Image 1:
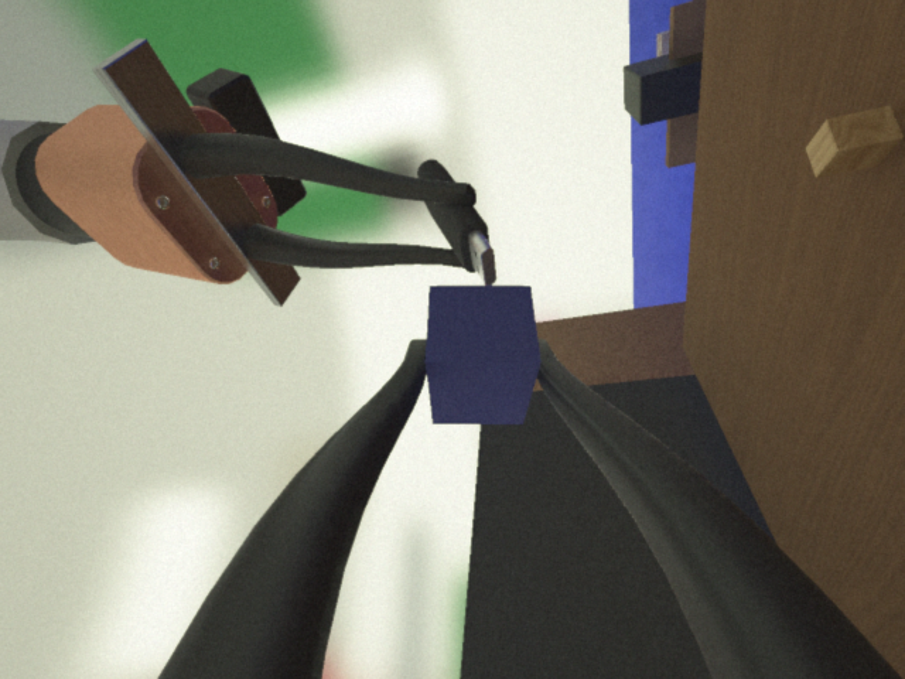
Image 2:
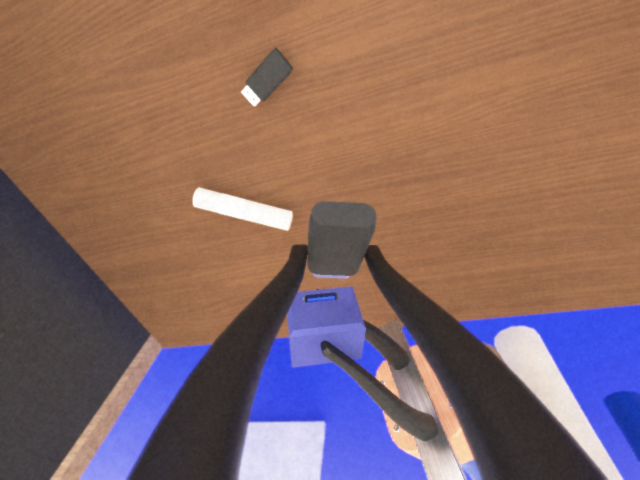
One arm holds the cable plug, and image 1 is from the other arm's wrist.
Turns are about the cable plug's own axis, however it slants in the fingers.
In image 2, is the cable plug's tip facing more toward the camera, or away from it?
Away
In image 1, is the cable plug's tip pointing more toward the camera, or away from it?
Toward
